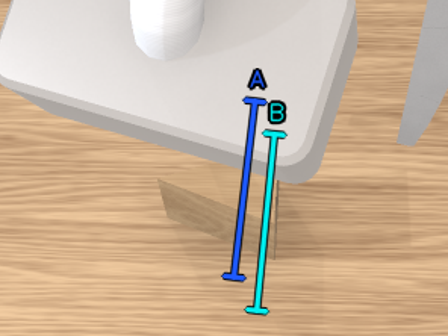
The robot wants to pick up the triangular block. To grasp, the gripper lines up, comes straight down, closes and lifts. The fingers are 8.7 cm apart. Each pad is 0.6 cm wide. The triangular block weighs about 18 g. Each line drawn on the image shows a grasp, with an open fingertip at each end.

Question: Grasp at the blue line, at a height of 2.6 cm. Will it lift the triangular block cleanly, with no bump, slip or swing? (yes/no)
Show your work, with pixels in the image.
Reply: Open fingertips: (233, 277) and (255, 101)
Way in: clear.
The fingers overlap it by 0.5 cm from their tips.
Width at the pads: 3.0 cm
Once gripped, the pads press on it about 20° from head-on.
Weight: about 18 g
Center of mass: (238, 201), 0.3 cm horizontally from the middle of where it's gripped
The pads can hold that.
Answer: yes
